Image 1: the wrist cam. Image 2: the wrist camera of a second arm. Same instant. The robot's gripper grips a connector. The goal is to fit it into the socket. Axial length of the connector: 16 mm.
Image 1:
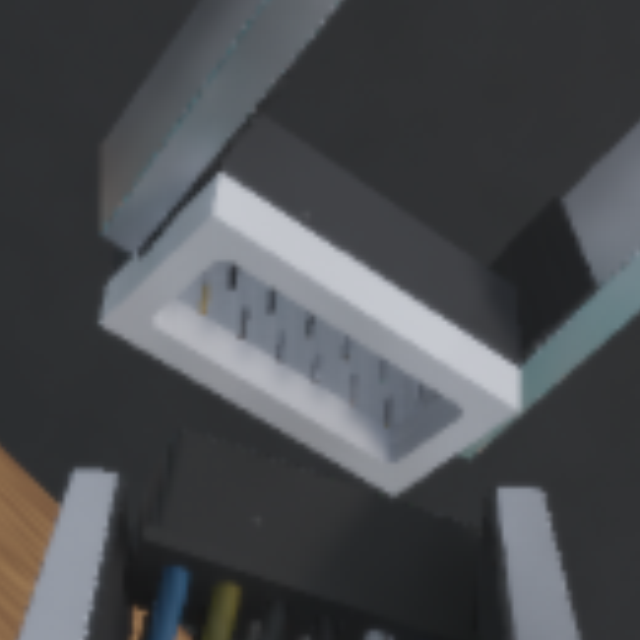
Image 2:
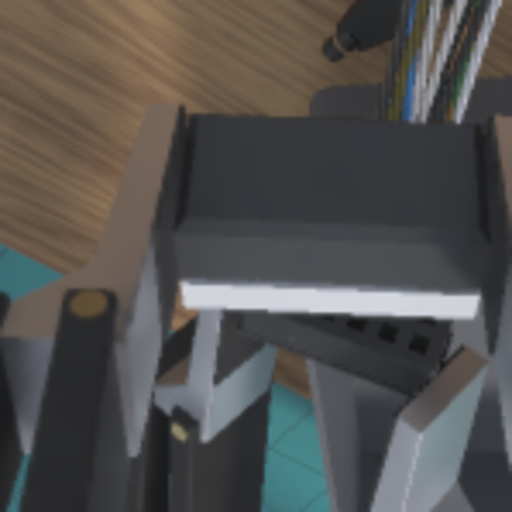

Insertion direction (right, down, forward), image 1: [0.10, -0.77, 0.63]
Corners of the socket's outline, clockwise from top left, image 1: (148, 322), (220, 255), (469, 411), (391, 466)
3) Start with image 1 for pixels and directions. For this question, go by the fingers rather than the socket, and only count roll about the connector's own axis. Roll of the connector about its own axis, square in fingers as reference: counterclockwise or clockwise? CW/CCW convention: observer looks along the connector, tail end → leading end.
Clockwise
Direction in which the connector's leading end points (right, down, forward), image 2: [0.01, -0.54, -0.84]
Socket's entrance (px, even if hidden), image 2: (331, 251)
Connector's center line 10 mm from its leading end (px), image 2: (346, 322)
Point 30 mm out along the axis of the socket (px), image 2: (328, 334)
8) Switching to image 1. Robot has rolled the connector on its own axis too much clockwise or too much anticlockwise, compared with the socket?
anticlockwise
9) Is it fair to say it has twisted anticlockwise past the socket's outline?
Yes
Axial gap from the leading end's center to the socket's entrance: 19.7 mm
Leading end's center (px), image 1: (315, 508)
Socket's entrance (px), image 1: (311, 367)
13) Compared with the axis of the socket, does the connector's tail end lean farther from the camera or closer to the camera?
Farther
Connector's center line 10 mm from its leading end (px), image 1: (302, 579)
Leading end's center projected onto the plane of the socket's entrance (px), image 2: (351, 245)
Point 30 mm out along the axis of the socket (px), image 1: (292, 560)
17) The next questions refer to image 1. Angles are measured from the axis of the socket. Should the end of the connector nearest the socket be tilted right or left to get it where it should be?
left
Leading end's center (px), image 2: (348, 302)
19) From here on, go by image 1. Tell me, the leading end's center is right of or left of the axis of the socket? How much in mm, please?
2.1 mm right
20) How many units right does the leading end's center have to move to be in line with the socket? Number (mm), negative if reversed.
-2.1
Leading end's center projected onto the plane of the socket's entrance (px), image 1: (326, 386)
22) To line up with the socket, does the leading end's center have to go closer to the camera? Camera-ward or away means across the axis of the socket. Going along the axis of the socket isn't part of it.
Yes
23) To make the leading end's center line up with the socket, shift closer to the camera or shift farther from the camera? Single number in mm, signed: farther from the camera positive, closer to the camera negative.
-3.2
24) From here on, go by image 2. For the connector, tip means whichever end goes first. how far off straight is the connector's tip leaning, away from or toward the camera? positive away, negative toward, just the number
-6°
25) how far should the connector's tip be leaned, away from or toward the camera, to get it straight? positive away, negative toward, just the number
+6°
